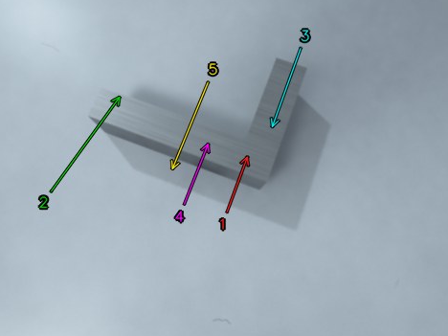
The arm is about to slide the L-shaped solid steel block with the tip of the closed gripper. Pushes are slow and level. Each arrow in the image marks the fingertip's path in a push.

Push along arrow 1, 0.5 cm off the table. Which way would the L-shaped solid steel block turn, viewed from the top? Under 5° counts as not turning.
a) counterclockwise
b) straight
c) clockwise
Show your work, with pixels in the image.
The push goes from [226, 212] to [247, 157].
In the image, it goes mostly up.
The center of mass is at [213, 131]. Projected to the push's height, it's at [213, 136].
The push's line passes right of the center of mass.
Pushing up, right of the center of mass, turns it counterclockwise.
Answer: a
